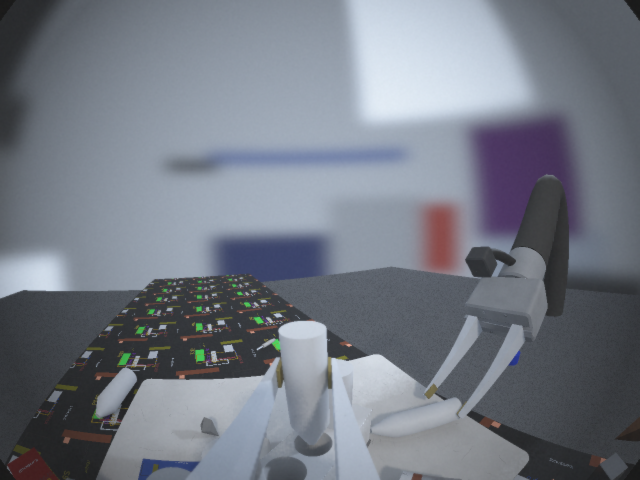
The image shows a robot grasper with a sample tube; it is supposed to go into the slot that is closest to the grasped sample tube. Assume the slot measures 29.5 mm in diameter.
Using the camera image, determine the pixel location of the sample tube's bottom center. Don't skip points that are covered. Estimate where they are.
(311, 442)

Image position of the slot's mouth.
(313, 442)

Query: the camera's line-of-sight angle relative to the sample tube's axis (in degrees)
40

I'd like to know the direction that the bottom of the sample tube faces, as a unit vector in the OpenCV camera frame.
[0.04, 1.00, 0.03]

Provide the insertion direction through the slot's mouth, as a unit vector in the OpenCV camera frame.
[0.02, 1.00, 0.03]

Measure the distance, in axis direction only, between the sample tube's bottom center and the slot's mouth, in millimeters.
2.0

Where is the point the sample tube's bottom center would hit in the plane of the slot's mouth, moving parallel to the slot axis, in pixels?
(311, 443)

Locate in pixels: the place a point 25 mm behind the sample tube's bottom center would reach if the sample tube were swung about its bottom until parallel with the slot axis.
(310, 421)

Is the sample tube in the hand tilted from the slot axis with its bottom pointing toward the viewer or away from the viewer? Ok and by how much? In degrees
0°

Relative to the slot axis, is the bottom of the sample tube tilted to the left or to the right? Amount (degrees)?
1° right
